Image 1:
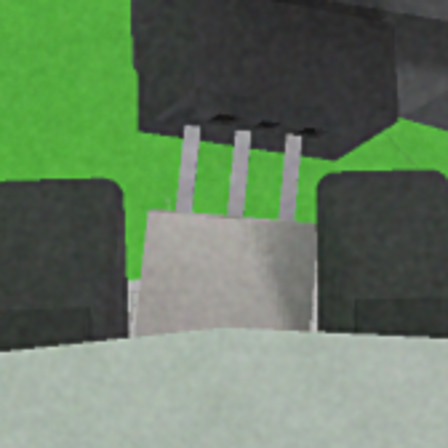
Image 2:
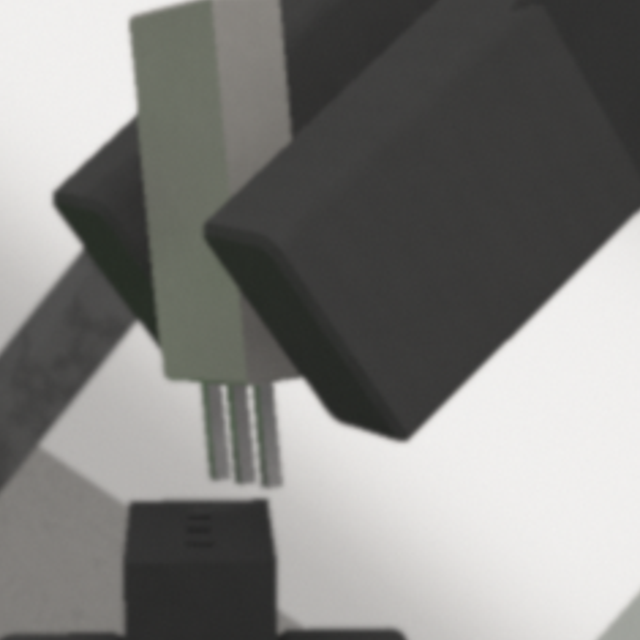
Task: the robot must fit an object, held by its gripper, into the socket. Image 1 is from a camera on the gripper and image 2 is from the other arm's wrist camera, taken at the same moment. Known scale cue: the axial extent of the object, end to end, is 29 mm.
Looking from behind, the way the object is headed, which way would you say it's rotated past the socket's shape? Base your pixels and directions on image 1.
Counterclockwise.
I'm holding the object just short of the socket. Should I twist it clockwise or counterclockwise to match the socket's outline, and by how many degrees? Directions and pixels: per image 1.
Clockwise, 27 degrees.
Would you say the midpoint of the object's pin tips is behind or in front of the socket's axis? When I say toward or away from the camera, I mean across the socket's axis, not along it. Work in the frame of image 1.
In front
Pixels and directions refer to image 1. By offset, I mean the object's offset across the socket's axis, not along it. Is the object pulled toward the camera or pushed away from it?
pulled
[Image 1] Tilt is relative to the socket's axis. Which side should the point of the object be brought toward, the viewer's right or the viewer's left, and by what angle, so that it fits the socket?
The viewer's left, 7°
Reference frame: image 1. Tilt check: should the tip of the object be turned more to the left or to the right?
left
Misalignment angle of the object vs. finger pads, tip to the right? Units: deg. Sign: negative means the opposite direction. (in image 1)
7
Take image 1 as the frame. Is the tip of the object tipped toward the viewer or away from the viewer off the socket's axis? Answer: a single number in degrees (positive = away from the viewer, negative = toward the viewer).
-1
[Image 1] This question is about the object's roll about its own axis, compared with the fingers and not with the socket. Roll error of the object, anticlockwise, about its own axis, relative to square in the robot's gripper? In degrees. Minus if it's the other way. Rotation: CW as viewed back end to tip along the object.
0
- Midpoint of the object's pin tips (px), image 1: (243, 133)
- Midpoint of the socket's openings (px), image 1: (268, 126)
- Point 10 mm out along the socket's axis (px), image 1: (273, 261)
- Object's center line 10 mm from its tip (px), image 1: (229, 273)
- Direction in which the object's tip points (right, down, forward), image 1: [0.08, -0.94, 0.32]
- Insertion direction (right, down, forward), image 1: [-0.04, -0.94, 0.34]
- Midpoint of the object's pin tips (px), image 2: (245, 483)
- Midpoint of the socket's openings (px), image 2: (199, 529)
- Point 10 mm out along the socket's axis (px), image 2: (196, 369)
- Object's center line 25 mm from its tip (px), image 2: (207, 78)
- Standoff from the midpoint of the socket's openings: 2.0 mm
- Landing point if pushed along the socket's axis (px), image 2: (245, 514)
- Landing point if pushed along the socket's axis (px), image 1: (242, 105)
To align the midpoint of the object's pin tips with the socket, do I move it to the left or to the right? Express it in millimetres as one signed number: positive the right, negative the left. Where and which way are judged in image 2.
-2.9
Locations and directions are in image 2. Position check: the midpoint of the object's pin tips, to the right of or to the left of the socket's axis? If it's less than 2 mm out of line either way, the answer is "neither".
Right
